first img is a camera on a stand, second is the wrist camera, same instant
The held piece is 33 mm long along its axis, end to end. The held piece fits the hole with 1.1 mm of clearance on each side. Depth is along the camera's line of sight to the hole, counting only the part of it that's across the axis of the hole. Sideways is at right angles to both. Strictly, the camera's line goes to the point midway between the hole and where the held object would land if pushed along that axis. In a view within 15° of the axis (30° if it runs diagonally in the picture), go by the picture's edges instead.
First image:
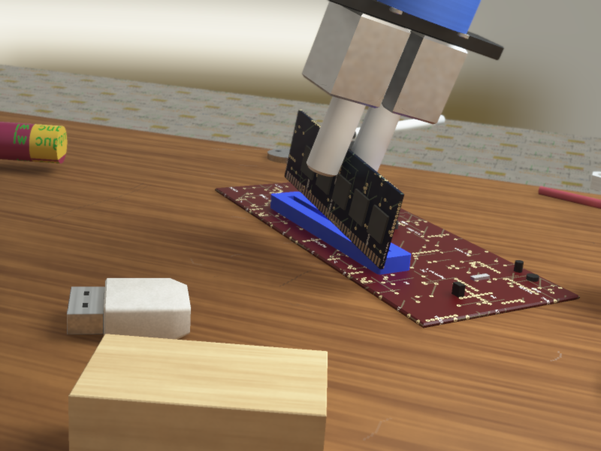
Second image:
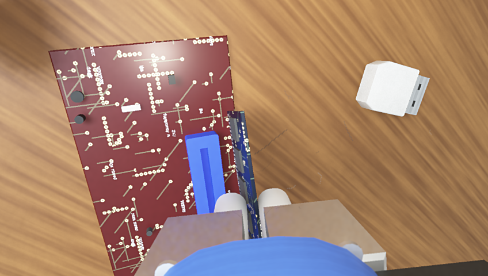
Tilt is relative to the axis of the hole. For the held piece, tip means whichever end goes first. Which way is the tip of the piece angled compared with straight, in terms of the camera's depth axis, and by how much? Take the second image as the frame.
Away from the camera, 12°
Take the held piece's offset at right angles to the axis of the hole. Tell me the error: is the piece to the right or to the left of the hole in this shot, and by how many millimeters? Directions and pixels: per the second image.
To the right, 19 millimeters
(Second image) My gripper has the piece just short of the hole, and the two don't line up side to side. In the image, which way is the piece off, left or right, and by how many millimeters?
Right, 19 mm
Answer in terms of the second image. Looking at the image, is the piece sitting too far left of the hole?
No
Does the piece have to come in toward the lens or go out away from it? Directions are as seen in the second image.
out
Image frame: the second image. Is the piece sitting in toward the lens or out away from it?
in
